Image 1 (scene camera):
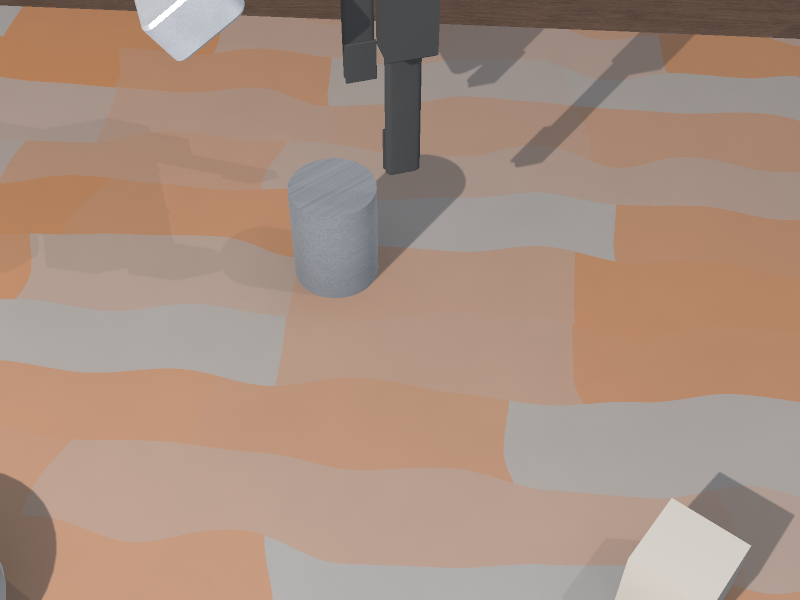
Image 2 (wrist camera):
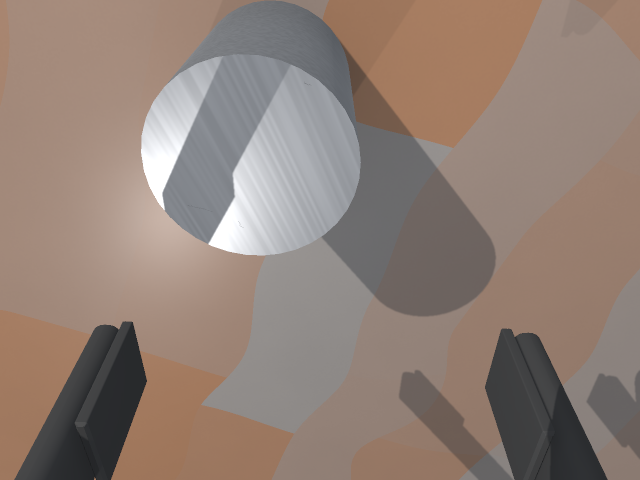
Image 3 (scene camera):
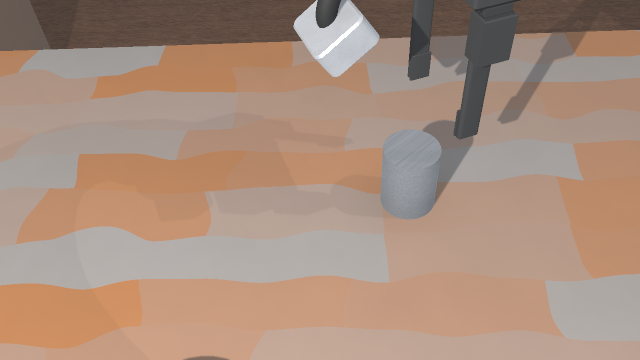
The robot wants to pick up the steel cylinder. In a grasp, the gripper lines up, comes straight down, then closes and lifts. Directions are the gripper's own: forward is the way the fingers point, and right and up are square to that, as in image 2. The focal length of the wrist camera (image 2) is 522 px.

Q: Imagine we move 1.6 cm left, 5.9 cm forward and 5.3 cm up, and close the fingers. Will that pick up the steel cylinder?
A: No

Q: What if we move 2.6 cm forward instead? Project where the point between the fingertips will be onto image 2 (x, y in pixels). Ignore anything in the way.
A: [318, 276]

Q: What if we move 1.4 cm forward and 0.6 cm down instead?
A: [317, 326]

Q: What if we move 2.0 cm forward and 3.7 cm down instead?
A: [315, 398]

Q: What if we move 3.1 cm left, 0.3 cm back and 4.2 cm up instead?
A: [111, 166]
